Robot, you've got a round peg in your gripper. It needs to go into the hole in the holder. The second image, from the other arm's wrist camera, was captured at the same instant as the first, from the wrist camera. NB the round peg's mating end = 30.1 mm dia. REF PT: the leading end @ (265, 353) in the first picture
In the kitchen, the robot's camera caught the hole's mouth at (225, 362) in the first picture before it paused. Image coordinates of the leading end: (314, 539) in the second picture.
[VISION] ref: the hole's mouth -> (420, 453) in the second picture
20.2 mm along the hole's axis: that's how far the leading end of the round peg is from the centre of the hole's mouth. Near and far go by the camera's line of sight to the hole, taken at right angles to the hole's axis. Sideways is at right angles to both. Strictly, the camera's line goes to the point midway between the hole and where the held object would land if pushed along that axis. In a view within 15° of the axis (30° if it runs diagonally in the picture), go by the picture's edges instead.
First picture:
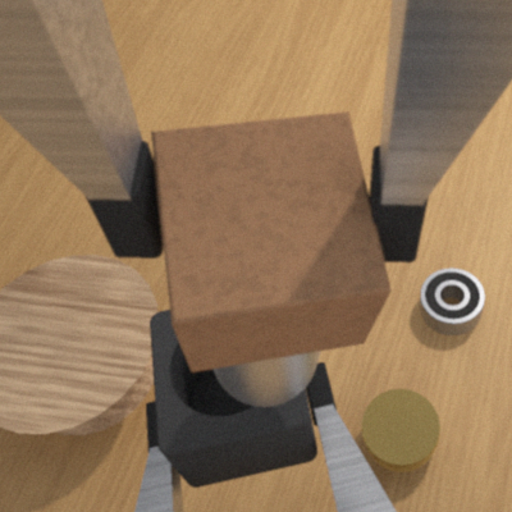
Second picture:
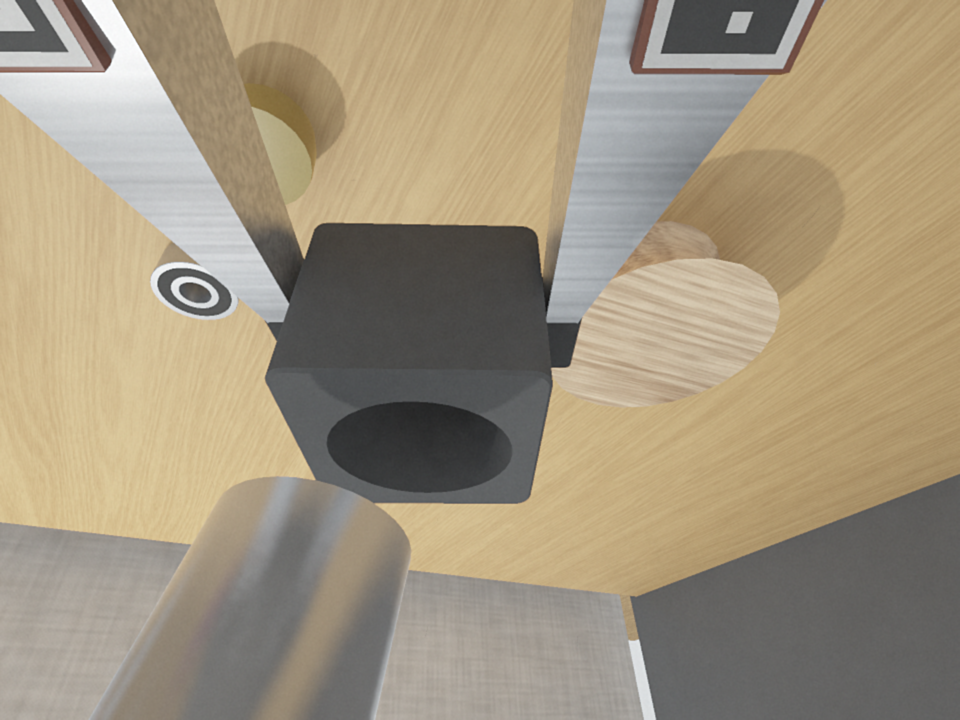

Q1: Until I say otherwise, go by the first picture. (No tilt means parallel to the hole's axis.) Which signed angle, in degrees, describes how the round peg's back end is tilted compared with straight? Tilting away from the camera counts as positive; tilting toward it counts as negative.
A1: -13°
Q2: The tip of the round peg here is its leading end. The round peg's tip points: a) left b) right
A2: a
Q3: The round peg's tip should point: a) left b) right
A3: b
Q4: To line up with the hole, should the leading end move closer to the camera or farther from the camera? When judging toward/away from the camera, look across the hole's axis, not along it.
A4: farther
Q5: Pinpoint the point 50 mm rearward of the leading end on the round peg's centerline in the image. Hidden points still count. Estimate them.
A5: (266, 295)
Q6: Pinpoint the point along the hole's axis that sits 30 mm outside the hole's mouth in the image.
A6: (206, 318)
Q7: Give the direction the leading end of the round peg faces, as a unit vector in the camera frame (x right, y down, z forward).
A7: [-0.11, 0.38, 0.92]
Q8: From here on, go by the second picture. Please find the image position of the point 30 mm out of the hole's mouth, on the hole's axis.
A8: (405, 624)
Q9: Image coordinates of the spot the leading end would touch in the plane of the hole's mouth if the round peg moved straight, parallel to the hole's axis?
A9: (337, 425)
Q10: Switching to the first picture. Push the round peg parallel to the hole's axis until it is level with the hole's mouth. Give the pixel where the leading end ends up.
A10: (273, 381)
